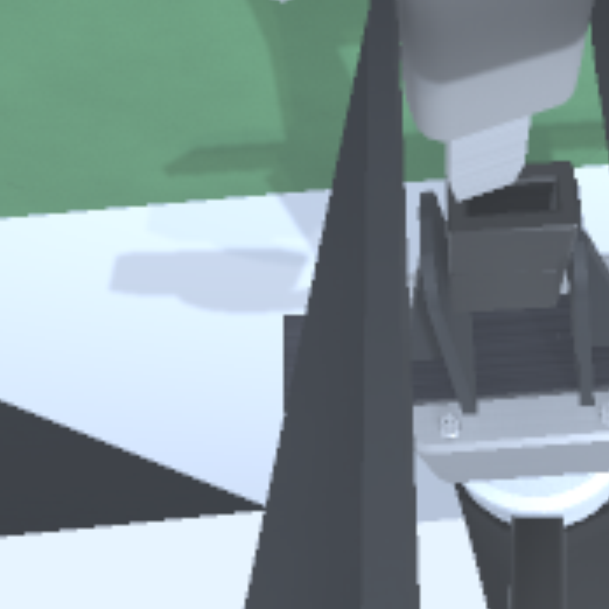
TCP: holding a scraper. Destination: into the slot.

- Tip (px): (484, 189)
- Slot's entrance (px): (511, 196)
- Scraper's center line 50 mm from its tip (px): (492, 42)
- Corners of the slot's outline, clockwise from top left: (466, 185), (554, 180), (557, 208), (468, 213)
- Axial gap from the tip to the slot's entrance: 5.8 mm
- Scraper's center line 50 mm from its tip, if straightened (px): (492, 42)
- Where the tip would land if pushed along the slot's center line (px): (483, 201)

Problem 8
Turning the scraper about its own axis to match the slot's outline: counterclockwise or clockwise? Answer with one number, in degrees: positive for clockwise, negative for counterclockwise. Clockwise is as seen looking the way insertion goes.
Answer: +16

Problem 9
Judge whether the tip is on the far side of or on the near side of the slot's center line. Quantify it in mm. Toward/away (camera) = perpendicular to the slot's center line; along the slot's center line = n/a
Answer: Near side, 1.2 mm

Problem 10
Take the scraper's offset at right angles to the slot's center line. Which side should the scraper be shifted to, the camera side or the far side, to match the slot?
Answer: The far side, 1.2 mm.

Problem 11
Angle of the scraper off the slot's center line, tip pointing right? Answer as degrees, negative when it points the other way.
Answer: 0
